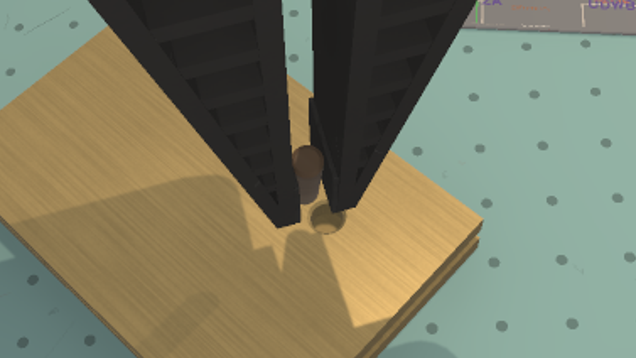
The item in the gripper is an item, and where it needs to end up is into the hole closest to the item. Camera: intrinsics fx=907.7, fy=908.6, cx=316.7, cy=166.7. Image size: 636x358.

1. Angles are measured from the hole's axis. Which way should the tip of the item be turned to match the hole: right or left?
Right
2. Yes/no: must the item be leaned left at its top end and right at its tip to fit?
yes
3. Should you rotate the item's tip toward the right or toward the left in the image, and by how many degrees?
Toward the right, 3°
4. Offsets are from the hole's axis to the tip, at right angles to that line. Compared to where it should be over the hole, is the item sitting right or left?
left
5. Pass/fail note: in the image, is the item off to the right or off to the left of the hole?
Off to the left
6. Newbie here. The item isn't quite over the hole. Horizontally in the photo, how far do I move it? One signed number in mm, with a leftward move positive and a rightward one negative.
-5 mm
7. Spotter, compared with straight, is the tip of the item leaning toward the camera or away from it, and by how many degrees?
Away from the camera, 21°
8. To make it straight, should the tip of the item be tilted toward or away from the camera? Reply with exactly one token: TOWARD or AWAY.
TOWARD
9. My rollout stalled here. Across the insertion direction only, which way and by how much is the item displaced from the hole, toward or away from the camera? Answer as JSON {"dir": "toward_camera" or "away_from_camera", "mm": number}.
{"dir": "toward_camera", "mm": 3}
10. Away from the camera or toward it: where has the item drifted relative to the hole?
Toward it
